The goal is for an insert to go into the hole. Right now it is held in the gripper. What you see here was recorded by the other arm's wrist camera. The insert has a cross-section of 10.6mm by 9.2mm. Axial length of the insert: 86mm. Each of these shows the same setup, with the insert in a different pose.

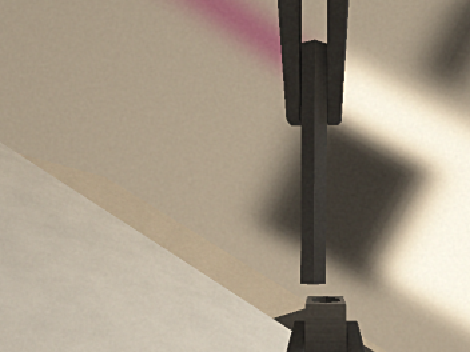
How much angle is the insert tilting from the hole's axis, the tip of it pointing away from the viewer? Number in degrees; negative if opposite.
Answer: -2

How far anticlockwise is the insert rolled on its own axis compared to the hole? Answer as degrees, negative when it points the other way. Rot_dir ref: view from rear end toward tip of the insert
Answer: 4

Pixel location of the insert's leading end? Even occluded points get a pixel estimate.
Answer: [312, 283]

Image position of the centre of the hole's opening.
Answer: [325, 299]

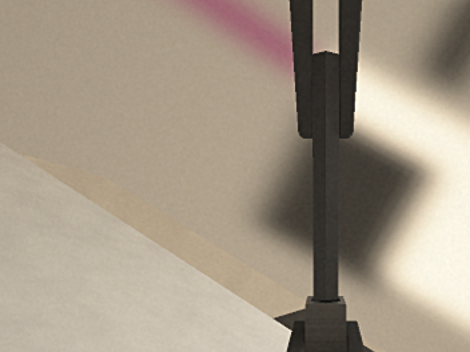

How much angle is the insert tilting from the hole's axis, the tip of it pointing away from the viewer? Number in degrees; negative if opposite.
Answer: 0

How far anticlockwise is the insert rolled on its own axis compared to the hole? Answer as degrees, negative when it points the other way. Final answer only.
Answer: 0

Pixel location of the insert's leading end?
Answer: [325, 297]

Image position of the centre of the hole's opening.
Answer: [325, 299]

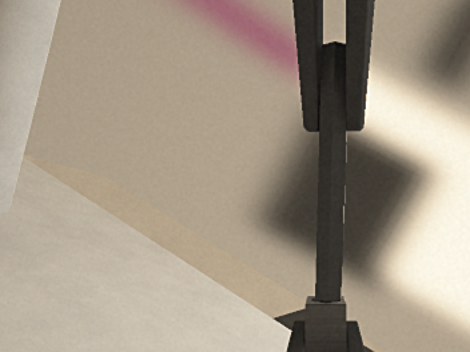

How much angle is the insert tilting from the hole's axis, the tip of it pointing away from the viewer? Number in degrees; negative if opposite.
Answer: 0

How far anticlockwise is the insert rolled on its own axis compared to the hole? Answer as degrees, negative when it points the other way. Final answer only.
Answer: -5

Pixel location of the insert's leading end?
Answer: [328, 298]

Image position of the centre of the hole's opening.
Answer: [325, 299]

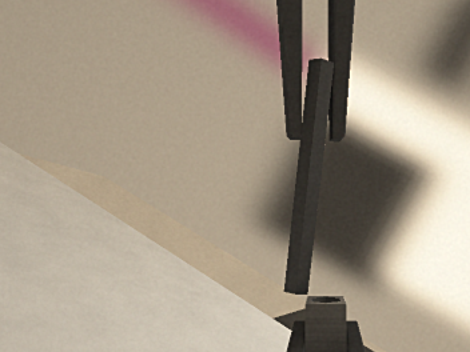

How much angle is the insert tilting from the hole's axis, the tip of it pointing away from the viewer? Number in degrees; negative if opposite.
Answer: 0

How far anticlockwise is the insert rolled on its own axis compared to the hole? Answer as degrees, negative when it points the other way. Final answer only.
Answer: 1

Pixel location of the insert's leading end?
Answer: [296, 292]

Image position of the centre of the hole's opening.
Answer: [325, 299]

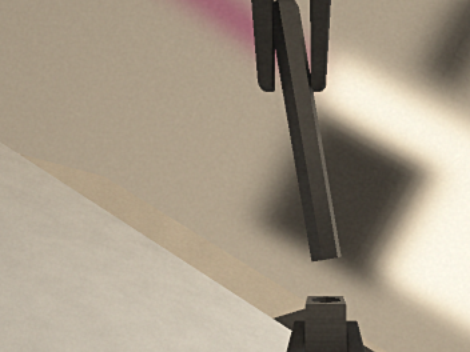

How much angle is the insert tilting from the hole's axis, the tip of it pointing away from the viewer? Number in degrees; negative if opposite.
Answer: -4

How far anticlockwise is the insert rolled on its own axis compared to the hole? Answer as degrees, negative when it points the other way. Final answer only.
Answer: -14

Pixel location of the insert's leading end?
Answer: [326, 259]

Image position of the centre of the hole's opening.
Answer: [325, 299]
